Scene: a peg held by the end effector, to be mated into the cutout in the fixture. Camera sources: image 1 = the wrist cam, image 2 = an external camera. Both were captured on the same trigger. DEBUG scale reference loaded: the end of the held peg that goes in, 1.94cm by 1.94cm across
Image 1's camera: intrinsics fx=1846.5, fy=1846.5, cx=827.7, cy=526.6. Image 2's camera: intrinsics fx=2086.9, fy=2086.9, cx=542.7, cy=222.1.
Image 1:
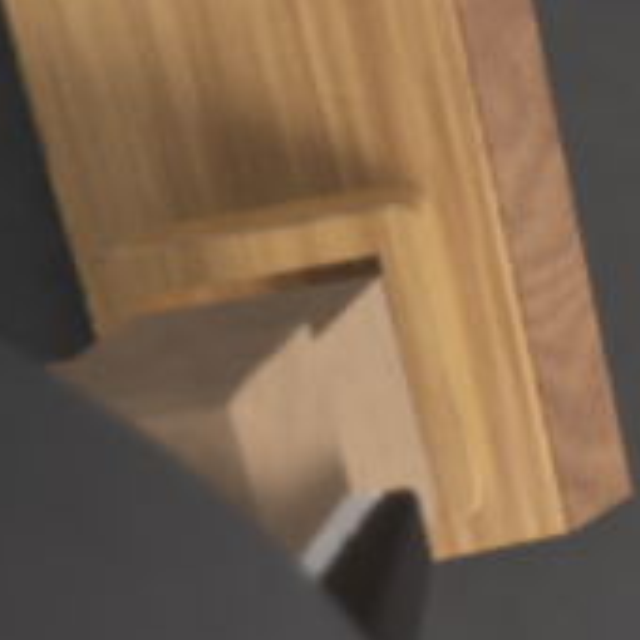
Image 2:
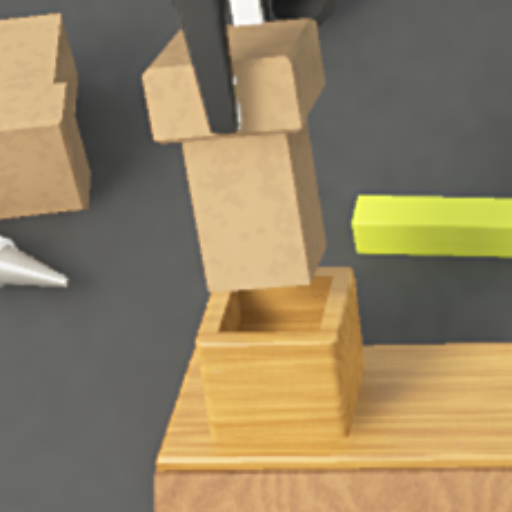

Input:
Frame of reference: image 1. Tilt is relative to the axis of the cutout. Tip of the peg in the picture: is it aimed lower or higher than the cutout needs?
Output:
higher

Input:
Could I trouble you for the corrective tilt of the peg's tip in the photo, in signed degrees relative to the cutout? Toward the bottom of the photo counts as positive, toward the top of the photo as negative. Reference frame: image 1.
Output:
+5°

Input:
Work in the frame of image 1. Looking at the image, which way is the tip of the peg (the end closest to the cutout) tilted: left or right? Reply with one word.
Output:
right

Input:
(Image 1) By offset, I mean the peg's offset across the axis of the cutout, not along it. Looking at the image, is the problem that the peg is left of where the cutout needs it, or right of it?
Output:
It's right of it.

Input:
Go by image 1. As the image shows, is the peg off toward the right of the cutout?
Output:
Yes
